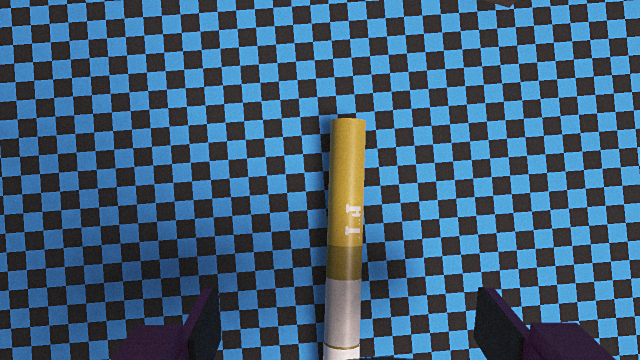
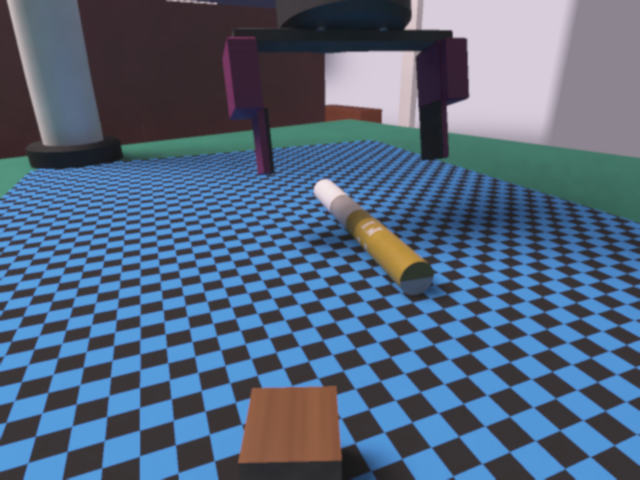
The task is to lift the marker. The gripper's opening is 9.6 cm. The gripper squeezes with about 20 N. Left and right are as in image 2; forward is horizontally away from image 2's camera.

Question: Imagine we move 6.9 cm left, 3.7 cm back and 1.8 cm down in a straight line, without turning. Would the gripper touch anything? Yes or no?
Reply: No
